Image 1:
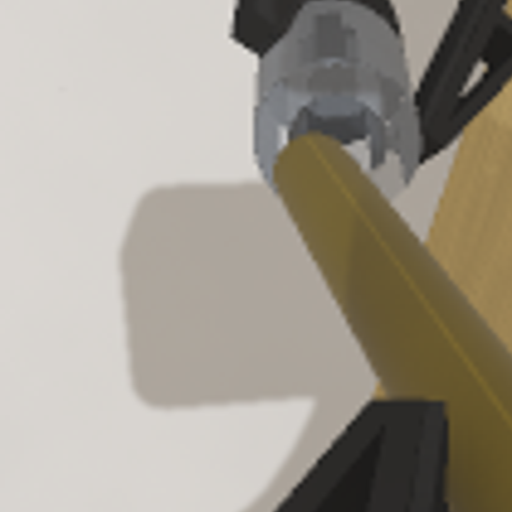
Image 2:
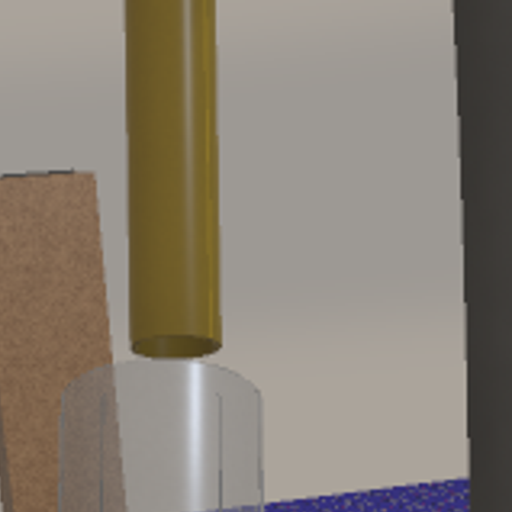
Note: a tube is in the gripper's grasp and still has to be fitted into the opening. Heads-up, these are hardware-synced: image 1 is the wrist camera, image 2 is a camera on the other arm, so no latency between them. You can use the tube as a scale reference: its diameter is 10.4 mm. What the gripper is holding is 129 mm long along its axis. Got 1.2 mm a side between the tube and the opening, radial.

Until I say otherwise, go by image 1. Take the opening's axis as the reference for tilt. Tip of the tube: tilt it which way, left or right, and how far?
8° to the right
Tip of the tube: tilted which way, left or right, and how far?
8° to the left
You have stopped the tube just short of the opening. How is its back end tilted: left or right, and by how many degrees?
Right, 8°
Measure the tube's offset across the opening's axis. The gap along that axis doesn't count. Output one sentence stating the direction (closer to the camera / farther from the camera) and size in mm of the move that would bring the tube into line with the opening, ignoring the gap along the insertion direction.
Move it 1 mm closer to the camera.
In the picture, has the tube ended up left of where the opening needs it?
Yes
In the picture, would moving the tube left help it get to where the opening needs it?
No
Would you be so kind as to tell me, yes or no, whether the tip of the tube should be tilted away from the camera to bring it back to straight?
No
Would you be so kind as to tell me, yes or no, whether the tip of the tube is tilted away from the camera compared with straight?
Yes
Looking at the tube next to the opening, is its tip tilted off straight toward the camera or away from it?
Its tip is tilted off away from the camera.
